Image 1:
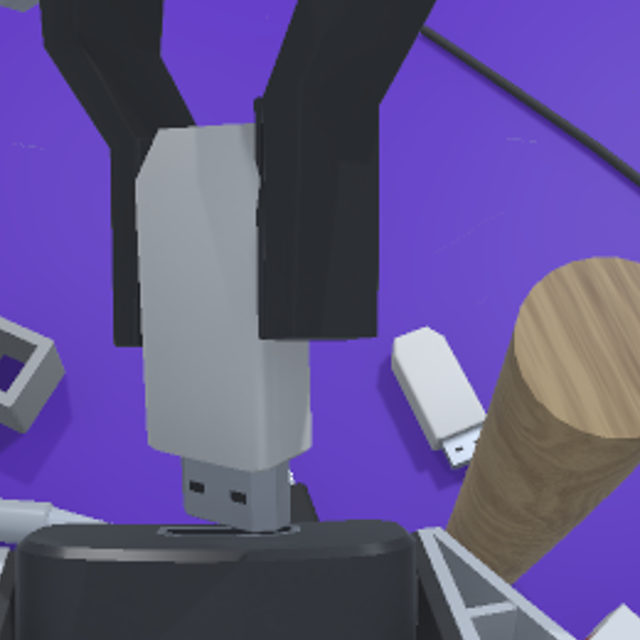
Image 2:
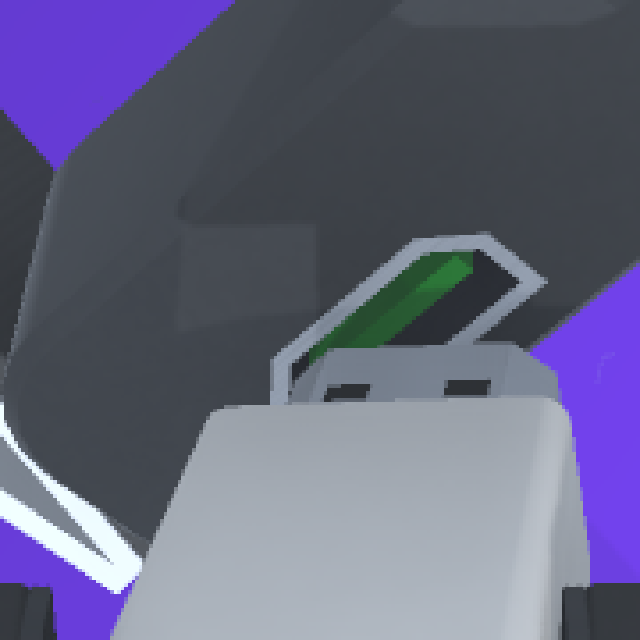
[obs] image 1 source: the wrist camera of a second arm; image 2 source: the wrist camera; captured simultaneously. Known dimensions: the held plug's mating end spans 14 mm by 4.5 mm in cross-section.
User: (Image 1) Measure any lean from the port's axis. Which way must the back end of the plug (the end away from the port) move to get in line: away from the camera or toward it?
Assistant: Away from the camera
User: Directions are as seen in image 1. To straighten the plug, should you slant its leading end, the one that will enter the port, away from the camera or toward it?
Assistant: toward
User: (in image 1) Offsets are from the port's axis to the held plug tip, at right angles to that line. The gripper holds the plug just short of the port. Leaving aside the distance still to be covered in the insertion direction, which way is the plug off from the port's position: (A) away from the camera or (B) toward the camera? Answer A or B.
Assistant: A
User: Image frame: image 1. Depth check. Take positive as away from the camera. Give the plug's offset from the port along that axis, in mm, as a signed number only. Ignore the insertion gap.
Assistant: +2.7
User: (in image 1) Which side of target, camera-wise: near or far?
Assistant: Far.
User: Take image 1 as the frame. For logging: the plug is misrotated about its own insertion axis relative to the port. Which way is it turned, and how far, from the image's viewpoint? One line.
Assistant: clockwise 37 degrees
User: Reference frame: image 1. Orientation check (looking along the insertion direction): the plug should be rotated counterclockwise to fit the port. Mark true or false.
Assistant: True
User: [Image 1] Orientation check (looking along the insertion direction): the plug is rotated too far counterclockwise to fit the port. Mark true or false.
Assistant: False
